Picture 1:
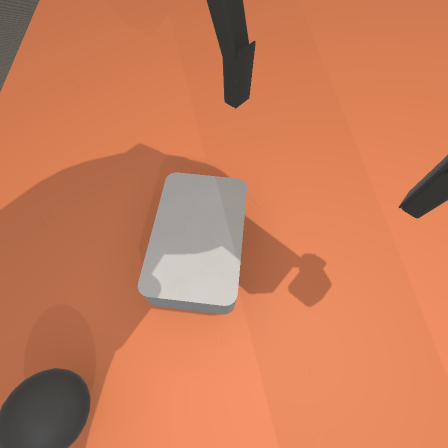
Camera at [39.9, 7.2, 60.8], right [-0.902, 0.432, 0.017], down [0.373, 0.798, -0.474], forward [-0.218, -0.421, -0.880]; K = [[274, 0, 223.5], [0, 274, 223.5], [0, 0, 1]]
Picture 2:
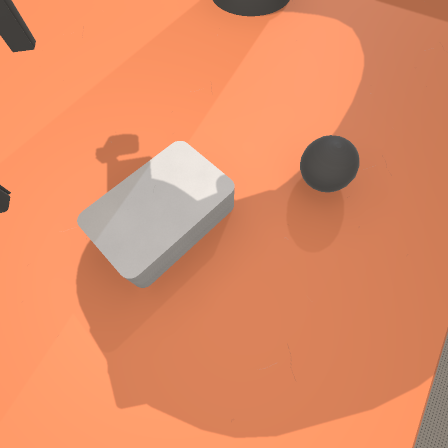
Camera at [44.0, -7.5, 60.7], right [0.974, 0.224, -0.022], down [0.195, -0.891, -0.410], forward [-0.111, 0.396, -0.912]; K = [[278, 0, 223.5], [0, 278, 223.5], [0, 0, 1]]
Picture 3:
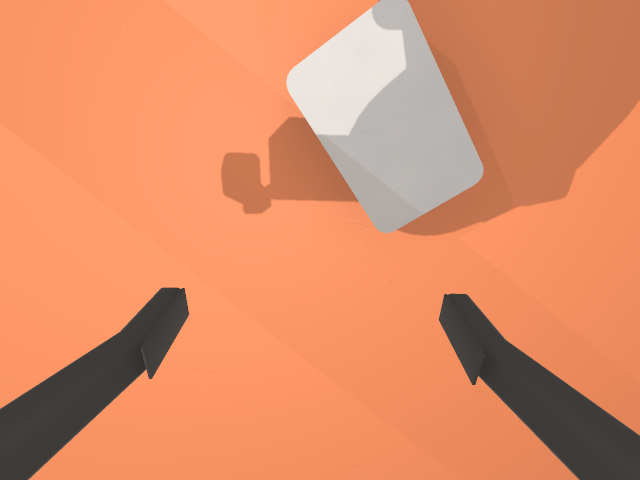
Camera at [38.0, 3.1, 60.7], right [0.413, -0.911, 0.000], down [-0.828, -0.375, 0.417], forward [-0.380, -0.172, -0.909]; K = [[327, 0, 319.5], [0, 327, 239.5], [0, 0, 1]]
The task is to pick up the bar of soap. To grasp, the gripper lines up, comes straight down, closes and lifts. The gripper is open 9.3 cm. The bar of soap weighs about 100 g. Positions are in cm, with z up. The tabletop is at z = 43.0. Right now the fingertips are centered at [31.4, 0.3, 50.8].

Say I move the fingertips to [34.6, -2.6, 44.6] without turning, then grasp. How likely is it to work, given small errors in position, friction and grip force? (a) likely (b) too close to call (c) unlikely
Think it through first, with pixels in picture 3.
Open fingertips: [303, 204] and [483, 208]
Their height above the table: 1.6 cm
Way in: clear.
The fingers overlap it by 1.0 cm from their tips.
They meet a corner or a slope.
That's too steep for friction to hold.
Answer: c
